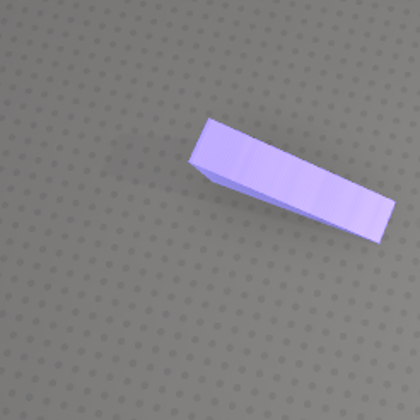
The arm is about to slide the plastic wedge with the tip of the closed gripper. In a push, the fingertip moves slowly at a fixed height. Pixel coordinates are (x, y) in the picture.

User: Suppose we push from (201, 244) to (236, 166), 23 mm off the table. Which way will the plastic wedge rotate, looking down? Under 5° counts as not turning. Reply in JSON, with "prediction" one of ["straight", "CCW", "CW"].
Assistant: {"prediction": "CW"}
